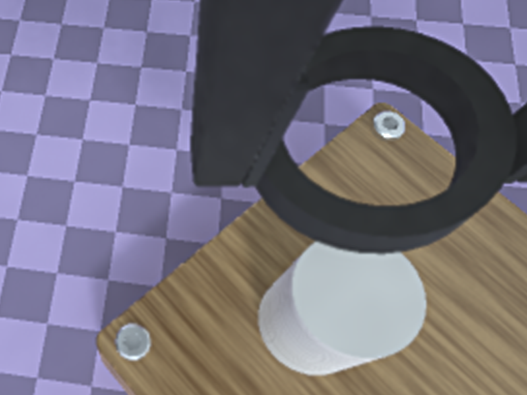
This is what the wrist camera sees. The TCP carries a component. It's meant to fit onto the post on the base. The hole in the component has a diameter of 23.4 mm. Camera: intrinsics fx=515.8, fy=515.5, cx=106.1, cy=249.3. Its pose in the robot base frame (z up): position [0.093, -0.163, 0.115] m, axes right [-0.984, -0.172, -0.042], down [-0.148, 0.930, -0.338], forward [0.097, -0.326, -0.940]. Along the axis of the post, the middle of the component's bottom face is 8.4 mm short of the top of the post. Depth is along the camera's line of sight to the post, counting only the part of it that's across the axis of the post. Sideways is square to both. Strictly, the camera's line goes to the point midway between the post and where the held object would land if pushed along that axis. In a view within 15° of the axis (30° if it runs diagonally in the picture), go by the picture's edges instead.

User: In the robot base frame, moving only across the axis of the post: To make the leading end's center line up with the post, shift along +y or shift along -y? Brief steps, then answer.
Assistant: Move toward the bottom of the picture ≈ 13.9 mm, along [-0.77, 0.63, 0.00]
Move to the far side ≈ -12.0 mm, along [-0.63, -0.77, 0.00]
y: 13.9 × 0.63 + -12.0 × -0.77 = 18.0 mm
Answer: +y
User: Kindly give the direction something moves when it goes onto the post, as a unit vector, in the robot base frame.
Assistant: [0.00, 0.00, -1.00]
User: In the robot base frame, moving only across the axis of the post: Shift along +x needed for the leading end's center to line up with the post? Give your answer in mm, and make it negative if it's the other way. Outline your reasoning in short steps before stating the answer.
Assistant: Move toward the bottom of the picture ≈ 13.9 mm, along [-0.77, 0.63, 0.00]
Move to the far side ≈ -12.0 mm, along [-0.63, -0.77, 0.00]
x: 13.9 × -0.77 + -12.0 × -0.63 = -3.1 mm
Answer: -3.1
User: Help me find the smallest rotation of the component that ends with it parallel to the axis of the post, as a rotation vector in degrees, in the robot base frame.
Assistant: [0, -6, 0]
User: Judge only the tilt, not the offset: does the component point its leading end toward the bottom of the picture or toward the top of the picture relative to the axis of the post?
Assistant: down
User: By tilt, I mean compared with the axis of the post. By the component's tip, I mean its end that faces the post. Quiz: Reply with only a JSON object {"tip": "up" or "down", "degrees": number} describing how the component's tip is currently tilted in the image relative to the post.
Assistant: {"tip": "down", "degrees": 5}
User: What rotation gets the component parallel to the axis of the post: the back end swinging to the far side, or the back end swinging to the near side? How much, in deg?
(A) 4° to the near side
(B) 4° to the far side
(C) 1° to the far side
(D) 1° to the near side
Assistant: B
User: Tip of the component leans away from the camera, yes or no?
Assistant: Yes
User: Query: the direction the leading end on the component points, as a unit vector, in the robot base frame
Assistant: [-0.11, 0.01, -0.99]
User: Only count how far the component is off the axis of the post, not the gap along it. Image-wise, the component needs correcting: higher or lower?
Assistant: Lower
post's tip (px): (358, 292)
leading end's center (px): (361, 148)
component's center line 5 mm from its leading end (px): (373, 127)
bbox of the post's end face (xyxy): [292, 232, 425, 358]
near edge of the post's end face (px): (314, 335)
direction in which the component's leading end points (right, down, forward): [0.15, 0.36, 0.92]
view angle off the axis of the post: 28°
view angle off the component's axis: 35°
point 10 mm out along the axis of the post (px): (392, 271)
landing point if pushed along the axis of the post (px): (338, 177)
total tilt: 6°
